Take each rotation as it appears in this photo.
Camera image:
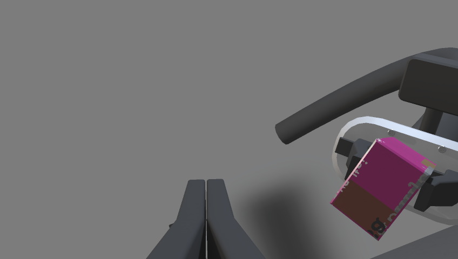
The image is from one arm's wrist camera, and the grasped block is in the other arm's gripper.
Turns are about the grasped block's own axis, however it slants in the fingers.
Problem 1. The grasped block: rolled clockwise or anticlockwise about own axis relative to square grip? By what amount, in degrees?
15° clockwise
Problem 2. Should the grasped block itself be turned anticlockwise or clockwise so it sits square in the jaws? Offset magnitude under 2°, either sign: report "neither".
Anticlockwise
